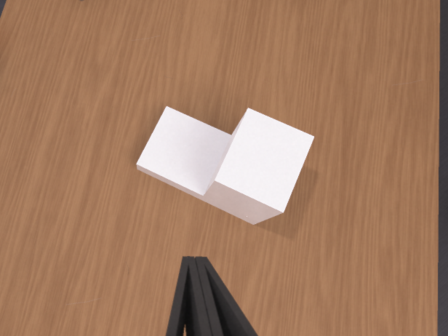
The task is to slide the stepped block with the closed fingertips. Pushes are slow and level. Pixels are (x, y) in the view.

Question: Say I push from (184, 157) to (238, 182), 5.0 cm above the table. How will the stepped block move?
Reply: It slides, and turns counterclockwise by about 30° (seen from above).
